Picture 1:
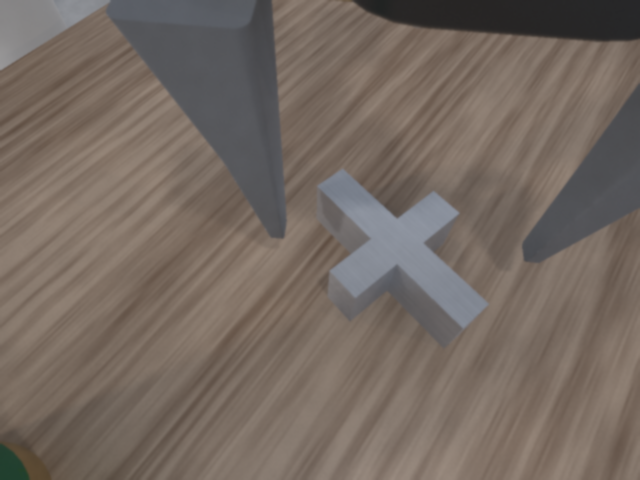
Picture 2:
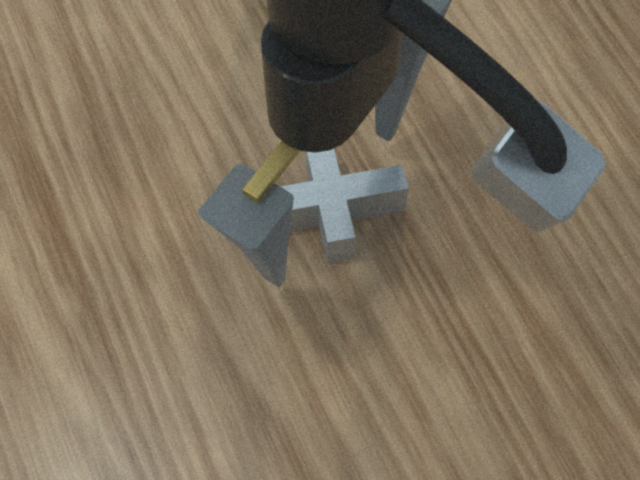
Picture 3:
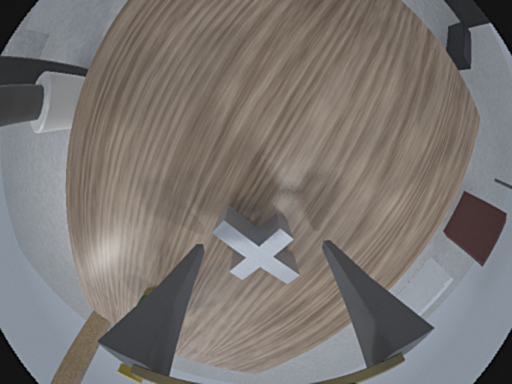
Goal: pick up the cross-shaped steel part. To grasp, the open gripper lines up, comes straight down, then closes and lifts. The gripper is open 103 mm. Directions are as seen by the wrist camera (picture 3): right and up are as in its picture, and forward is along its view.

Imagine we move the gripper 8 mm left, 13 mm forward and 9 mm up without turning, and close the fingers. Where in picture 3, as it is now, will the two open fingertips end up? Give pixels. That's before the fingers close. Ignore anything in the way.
[199, 234] and [310, 231]

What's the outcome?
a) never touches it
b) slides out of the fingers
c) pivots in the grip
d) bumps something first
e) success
e
